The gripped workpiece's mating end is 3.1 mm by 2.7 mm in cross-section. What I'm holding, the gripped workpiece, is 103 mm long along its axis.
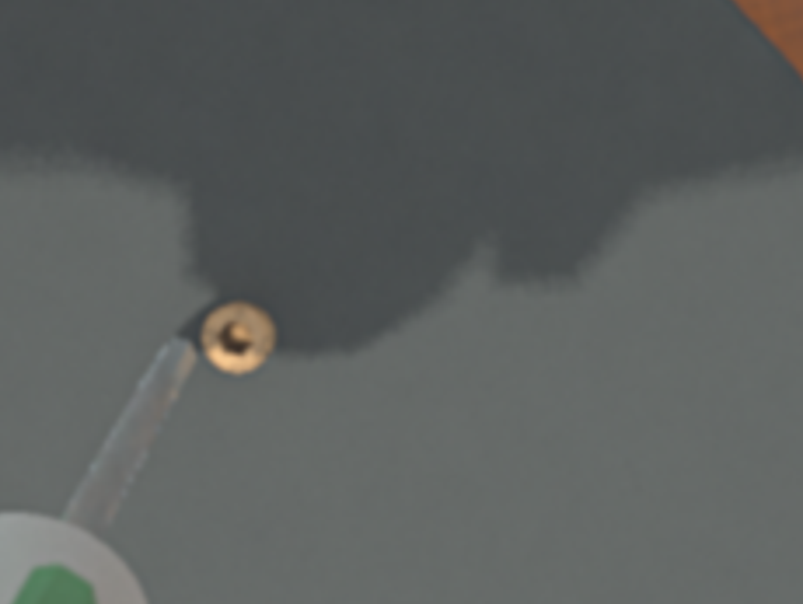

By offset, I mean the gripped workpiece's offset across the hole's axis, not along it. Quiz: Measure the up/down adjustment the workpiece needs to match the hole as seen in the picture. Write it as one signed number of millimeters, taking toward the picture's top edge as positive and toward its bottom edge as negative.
+1.2 mm
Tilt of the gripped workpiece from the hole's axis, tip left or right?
Left
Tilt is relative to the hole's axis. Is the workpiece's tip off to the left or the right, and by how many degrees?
The left, 3°
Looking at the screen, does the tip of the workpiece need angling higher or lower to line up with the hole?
Lower
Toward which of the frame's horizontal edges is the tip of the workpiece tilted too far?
Toward the top edge
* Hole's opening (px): [235, 338]
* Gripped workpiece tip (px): [179, 353]
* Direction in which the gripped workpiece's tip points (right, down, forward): [-0.06, -0.34, 0.94]
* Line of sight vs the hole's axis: 13 degrees
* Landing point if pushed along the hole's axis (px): [182, 351]
